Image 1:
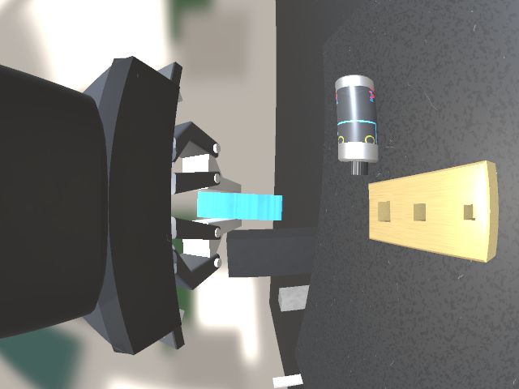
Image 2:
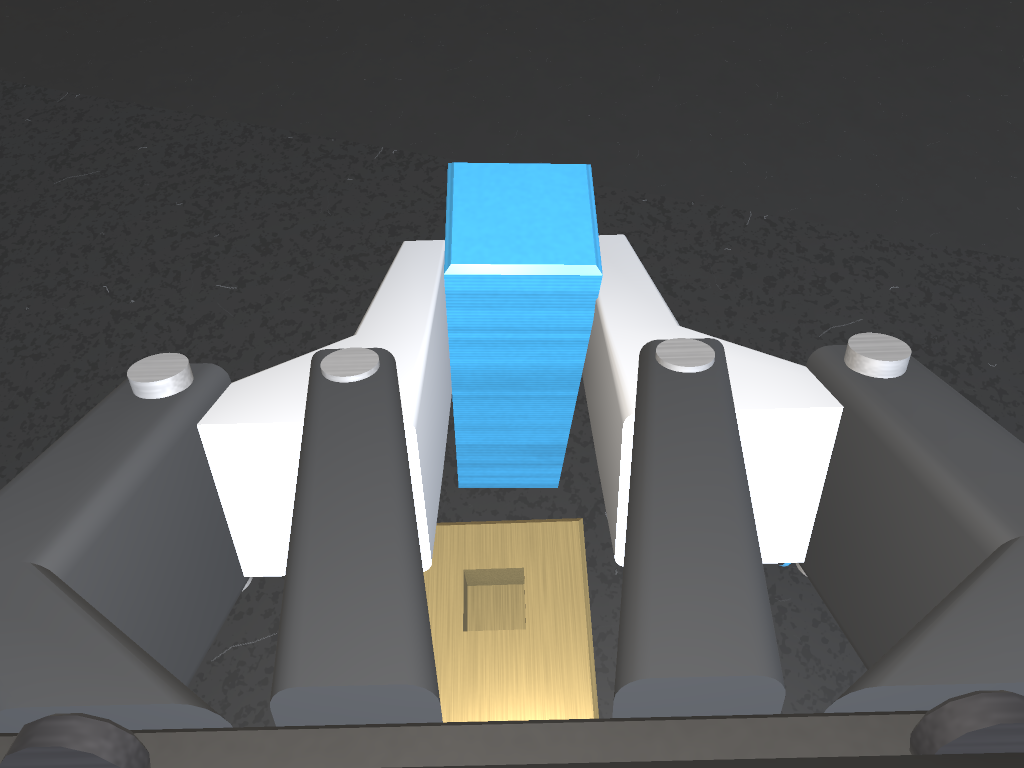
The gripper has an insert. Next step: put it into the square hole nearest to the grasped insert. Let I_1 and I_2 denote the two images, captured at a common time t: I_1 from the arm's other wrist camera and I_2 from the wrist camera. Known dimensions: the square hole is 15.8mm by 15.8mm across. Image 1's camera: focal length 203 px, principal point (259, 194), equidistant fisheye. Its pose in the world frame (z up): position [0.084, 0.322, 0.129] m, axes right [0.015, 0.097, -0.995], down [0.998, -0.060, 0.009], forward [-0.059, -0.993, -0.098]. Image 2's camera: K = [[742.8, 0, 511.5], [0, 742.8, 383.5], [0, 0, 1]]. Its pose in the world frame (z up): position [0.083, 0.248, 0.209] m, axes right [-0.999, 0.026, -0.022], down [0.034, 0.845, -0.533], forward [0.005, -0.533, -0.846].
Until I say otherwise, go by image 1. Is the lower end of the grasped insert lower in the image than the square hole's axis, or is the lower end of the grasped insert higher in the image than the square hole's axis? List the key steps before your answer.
Tip at (280, 207), square hole at (383, 211)
Gap along the axis ≈ 84.8 mm
Pushed straight in, it lands at (383, 204)
Its miss has a component of 7.2 px toward the top of the picture
Scale that way ≈ 1.27 px/mm
Offset = 7.2 / 1.27 = 5.7 mm
=> Higher
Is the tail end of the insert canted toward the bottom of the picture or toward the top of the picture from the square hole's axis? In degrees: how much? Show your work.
Tip at (280, 207)
50 mm back along its center line: (202, 204)
If it were straight, that would be at (202, 208)
The difference has a component of 4.3 px toward the top of the picture
At about 1.57 px/mm, that's 4.3 / 1.57 = 2.7 mm
Its tail end leans asin(2.7 / 50) = 3° that way, so its tip points toward the bottom of the picture
=> Up, 3 deg
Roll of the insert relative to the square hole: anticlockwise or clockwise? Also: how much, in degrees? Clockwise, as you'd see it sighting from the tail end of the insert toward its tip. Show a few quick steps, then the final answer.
Across its tip, its midline runs from (279, 218) to (280, 197)
Matched to the square hole, that would run from (279, 218) to (280, 197)
So it's rolled about 0°
=> 0 deg
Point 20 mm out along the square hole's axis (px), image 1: (364, 213)
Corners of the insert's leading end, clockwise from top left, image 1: (278, 197), (283, 196), (282, 219), (277, 217)
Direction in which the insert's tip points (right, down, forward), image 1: [0.99, 0.05, 0.11]
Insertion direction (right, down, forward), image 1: [1.00, -0.01, 0.10]
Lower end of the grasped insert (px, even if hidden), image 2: (507, 445)
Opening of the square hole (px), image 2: (494, 598)
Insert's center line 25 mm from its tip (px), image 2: (512, 359)
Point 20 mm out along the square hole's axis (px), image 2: (490, 574)
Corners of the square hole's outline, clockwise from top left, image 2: (463, 569), (523, 567), (526, 629), (463, 631)
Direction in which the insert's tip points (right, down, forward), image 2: [-0.03, 0.52, 0.85]
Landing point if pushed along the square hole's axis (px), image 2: (516, 598)
